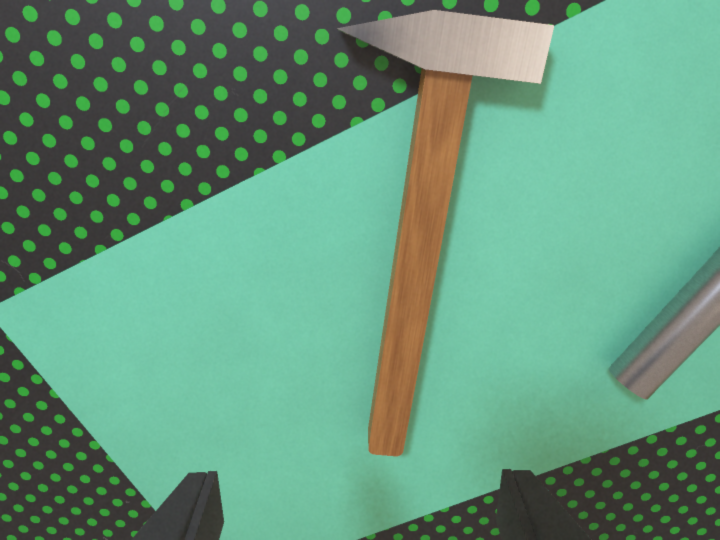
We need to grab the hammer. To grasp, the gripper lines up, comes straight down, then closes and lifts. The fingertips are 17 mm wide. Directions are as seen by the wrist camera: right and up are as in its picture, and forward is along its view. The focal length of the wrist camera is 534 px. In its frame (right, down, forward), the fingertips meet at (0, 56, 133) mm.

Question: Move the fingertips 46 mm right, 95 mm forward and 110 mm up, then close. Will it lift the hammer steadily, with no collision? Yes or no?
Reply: Yes

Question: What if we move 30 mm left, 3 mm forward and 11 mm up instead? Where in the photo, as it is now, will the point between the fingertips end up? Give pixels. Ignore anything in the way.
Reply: (240, 446)

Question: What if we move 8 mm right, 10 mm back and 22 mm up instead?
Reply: (396, 420)

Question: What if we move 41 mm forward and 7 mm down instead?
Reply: (359, 464)

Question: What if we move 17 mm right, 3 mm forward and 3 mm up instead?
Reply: (426, 479)

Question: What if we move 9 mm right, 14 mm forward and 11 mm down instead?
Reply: (392, 513)

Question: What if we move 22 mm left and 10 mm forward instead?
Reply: (276, 478)

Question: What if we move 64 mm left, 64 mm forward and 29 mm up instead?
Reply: (187, 344)

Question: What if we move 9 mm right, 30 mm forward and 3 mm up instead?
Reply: (389, 442)
